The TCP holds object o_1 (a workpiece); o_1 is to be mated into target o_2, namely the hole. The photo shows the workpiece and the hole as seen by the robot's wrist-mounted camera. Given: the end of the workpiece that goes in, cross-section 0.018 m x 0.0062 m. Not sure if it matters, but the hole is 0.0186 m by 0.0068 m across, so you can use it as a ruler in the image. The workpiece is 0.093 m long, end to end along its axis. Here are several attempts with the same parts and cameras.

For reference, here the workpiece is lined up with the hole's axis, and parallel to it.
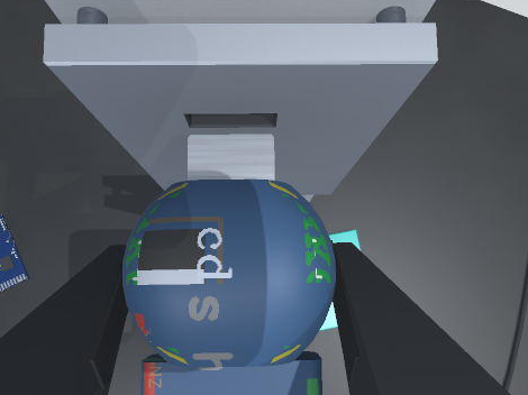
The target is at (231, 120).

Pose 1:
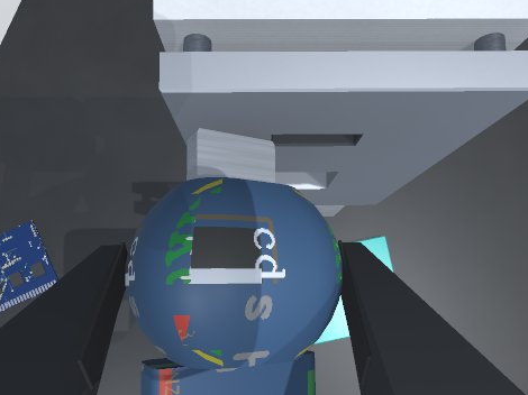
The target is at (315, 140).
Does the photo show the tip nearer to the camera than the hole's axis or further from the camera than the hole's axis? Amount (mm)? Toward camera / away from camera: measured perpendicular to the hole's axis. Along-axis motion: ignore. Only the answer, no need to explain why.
nearer, 2 mm
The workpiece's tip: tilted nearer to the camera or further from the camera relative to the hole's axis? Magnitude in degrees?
0 deg
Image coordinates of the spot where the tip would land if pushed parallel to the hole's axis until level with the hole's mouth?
(231, 138)

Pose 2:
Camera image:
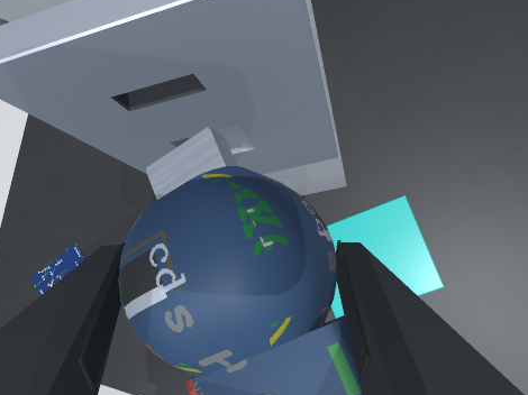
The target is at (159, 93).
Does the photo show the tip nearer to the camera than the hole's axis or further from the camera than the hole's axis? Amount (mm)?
further, 1 mm
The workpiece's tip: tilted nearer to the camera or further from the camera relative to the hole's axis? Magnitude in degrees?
further, 5 deg
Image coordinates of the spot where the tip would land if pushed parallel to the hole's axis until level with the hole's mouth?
(176, 94)

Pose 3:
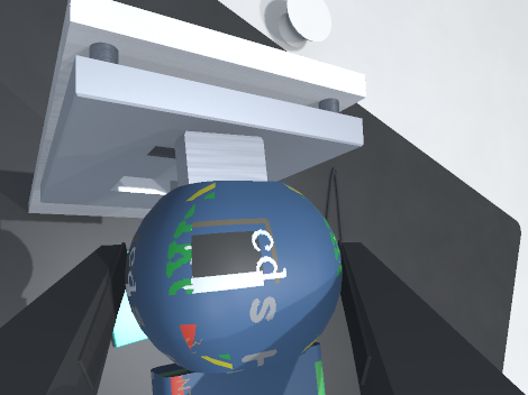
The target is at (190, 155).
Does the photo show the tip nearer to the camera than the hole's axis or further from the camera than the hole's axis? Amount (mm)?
nearer, 15 mm
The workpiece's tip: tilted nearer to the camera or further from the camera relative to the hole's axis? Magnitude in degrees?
nearer, 1 deg
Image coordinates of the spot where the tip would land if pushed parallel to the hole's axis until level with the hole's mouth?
(219, 134)

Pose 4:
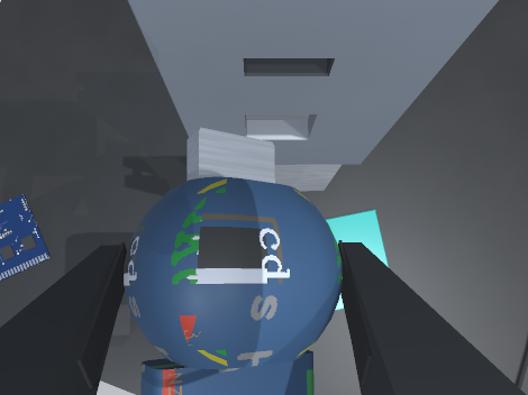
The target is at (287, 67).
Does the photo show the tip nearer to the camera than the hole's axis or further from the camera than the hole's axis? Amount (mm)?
nearer, 1 mm
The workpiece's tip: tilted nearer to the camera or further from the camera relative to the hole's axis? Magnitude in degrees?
0 deg
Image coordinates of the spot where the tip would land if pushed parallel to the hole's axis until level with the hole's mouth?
(231, 66)

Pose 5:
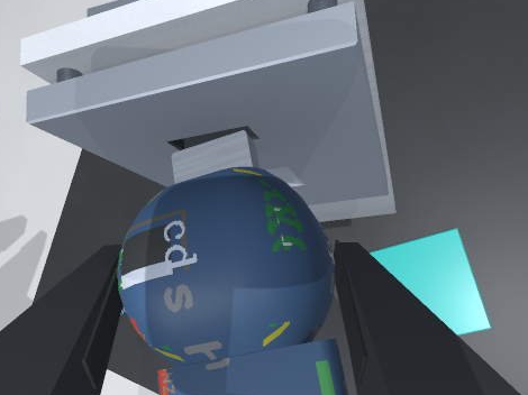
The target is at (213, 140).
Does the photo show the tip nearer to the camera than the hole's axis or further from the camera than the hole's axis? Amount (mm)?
0 mm
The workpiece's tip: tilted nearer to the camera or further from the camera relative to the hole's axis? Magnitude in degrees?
further, 8 deg
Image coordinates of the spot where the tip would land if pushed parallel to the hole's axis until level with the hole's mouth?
(212, 140)

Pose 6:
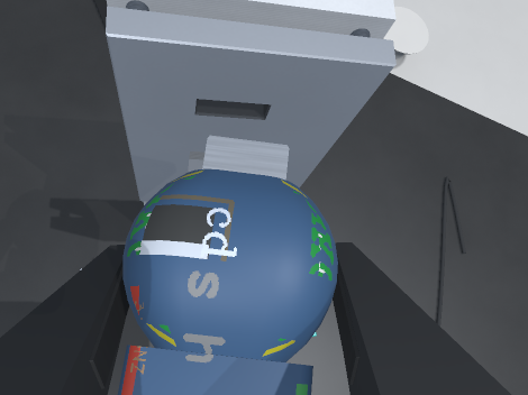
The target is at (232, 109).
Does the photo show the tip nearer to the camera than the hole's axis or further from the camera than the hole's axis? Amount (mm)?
nearer, 14 mm
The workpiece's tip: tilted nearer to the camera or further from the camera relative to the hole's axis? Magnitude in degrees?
further, 2 deg
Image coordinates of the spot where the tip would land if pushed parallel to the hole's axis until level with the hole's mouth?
(245, 77)

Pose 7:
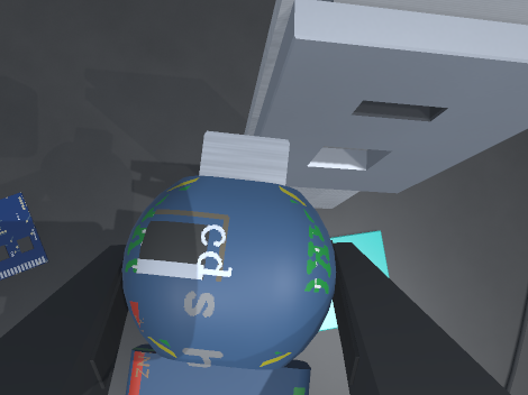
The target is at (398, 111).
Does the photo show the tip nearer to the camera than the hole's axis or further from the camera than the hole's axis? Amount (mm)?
nearer, 8 mm
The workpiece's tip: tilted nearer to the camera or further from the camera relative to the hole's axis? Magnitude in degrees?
further, 1 deg
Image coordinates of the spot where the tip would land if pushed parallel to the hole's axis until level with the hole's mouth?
(249, 100)
